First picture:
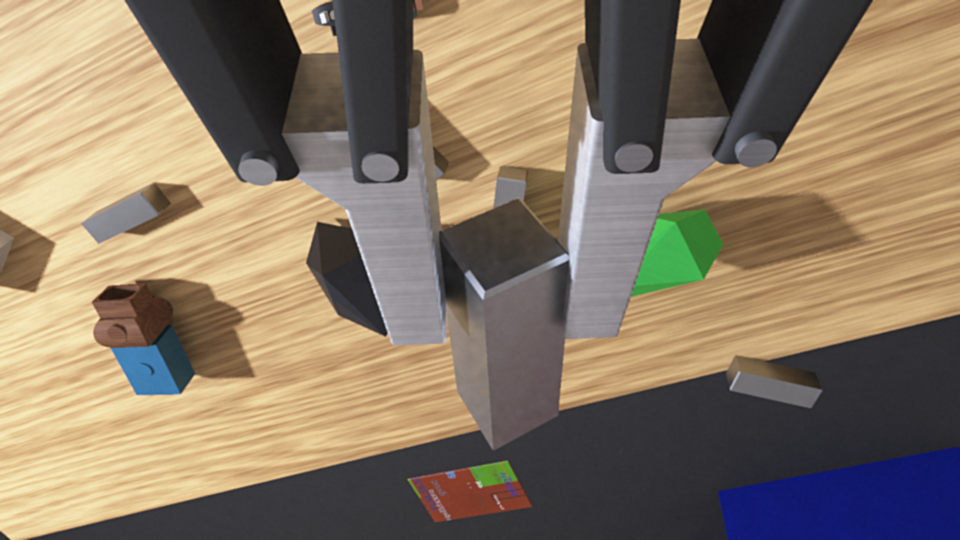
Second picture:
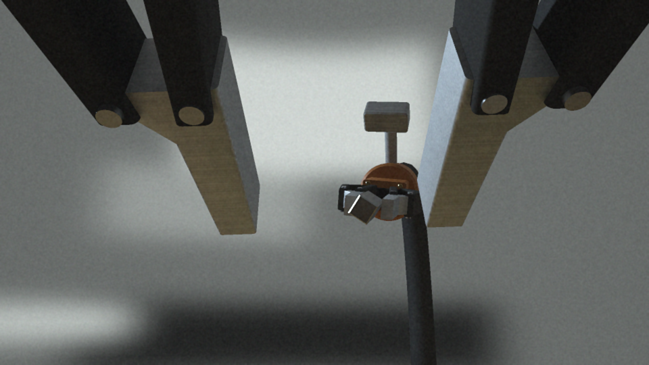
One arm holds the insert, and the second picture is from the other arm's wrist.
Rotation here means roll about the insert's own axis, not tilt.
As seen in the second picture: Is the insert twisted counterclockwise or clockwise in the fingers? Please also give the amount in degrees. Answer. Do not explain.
Clockwise, 27.6°
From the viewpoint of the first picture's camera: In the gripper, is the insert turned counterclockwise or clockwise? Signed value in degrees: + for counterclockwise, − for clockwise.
27.6
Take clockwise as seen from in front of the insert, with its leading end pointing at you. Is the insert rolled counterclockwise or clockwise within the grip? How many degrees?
Clockwise, 27.6°
